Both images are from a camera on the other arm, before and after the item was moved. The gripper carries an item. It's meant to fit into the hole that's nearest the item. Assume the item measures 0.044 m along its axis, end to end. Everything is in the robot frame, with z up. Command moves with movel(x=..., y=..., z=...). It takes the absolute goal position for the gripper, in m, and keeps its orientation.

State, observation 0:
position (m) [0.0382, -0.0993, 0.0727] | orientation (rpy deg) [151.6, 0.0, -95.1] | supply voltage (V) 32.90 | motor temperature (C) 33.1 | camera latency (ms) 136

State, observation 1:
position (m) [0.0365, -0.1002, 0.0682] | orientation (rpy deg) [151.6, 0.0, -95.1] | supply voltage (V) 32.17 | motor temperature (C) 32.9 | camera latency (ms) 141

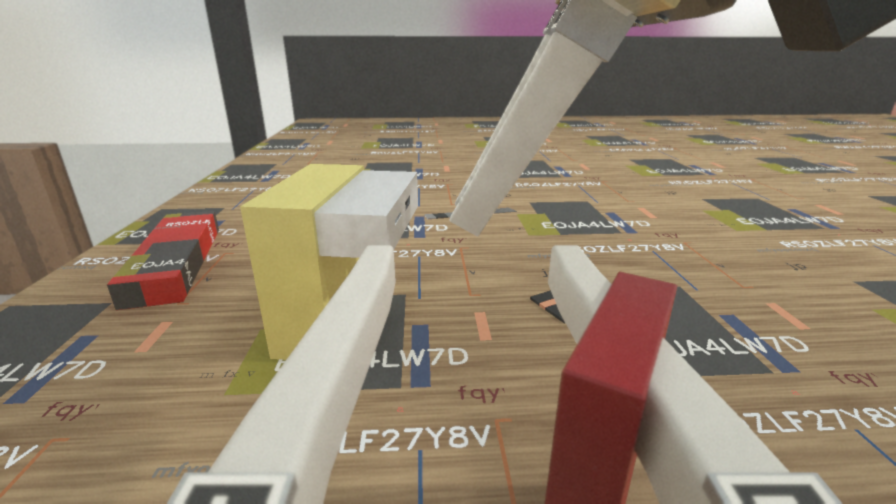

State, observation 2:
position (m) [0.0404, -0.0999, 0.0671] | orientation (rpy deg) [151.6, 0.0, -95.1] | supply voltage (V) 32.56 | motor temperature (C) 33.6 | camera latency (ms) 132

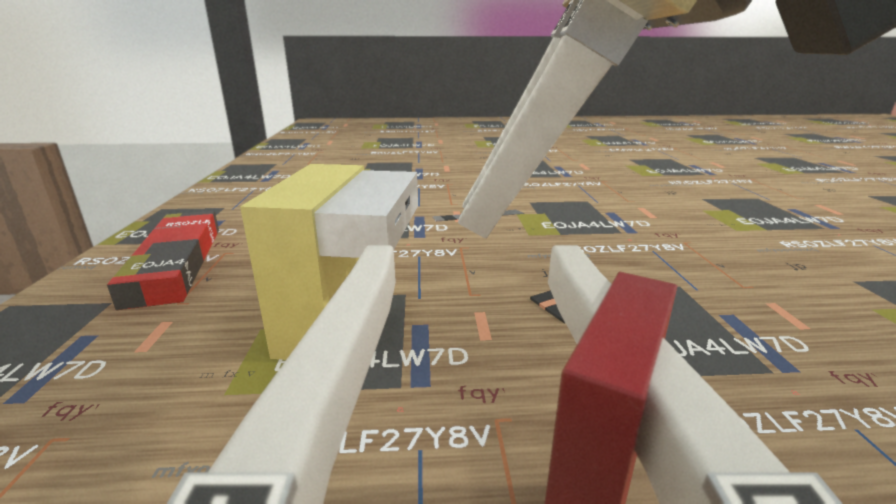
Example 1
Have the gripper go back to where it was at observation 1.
movel(x=0.0365, y=-0.1002, z=0.0682)
